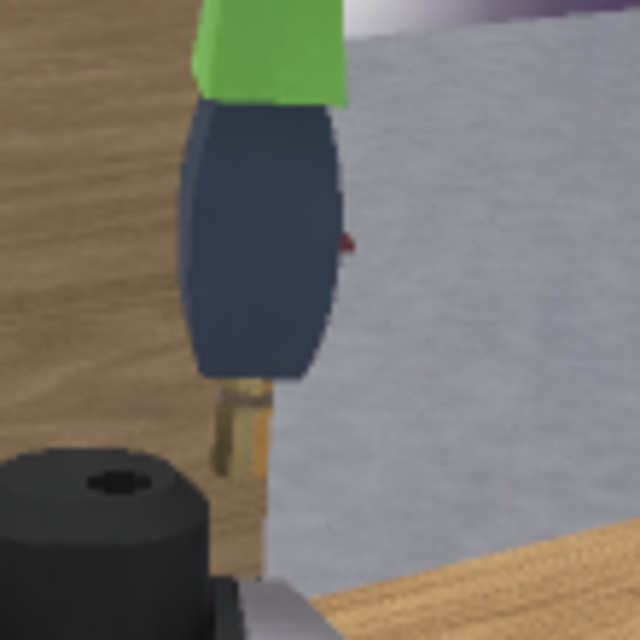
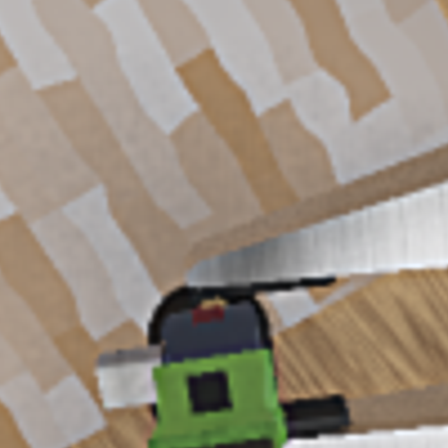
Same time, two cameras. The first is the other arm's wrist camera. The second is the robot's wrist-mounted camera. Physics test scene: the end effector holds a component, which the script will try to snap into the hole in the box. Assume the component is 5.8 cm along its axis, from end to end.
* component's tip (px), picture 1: (238, 470)
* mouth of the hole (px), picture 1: (119, 482)
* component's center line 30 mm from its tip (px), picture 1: (269, 51)
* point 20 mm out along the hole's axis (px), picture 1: (120, 206)
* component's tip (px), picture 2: (214, 314)
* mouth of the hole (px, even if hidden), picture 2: (227, 375)
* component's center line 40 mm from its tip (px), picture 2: (218, 444)
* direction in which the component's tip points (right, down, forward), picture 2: [-0.01, -0.28, 0.96]
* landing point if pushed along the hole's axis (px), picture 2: (214, 312)
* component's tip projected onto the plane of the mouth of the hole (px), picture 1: (238, 479)
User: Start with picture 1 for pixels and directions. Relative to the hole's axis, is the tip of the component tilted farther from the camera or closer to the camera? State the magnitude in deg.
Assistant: 0 deg
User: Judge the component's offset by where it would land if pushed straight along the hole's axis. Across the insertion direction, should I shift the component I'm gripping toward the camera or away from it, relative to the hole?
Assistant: I should shift it toward the camera.
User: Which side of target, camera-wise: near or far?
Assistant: Far.
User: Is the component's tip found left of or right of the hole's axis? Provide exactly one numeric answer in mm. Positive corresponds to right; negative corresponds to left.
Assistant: 8.4
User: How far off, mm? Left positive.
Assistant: -8.4 mm
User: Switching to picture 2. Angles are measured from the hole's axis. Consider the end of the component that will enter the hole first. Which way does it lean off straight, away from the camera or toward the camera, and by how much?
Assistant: Away from the camera, 3°
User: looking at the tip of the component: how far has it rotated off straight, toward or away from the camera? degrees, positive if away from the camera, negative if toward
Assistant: +3°
